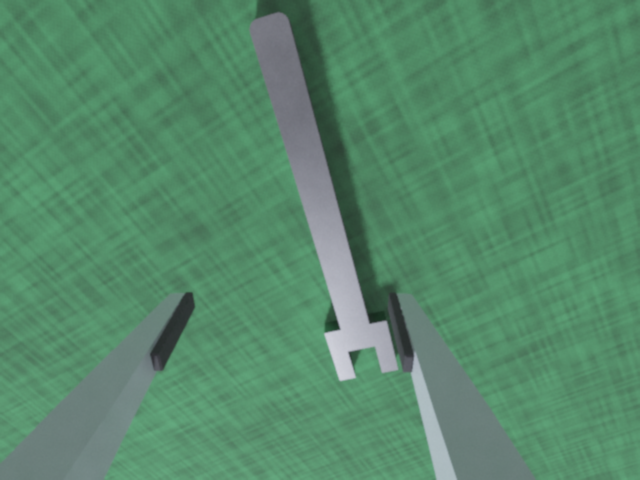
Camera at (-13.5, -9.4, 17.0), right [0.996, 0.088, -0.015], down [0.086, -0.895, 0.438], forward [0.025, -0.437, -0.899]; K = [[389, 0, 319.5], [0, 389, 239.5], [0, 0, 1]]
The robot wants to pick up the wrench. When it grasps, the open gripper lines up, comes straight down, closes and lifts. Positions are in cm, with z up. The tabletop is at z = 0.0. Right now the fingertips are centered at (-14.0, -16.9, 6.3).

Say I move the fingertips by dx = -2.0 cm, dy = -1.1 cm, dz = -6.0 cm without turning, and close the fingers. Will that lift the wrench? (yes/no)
no

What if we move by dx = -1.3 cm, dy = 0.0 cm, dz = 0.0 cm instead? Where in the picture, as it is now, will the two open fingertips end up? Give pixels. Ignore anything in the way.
(154, 296) and (348, 296)
